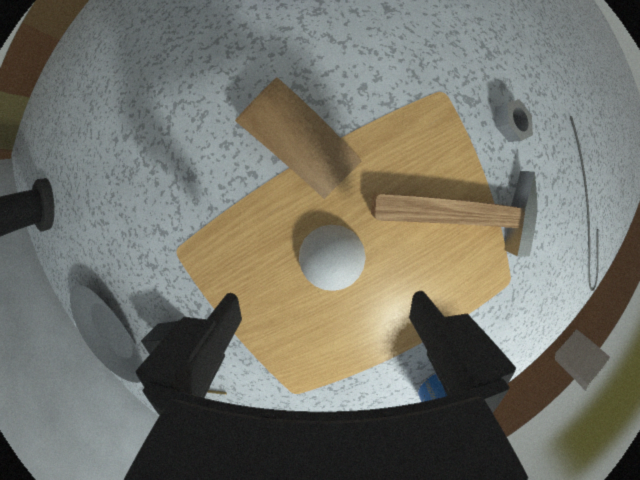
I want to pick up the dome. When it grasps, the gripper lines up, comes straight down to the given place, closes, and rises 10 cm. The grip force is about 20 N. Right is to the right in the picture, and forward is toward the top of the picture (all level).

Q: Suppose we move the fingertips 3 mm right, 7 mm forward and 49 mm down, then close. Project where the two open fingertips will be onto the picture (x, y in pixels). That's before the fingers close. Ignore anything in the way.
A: (262, 269) and (394, 267)

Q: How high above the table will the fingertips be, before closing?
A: 21 mm

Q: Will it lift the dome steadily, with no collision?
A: No
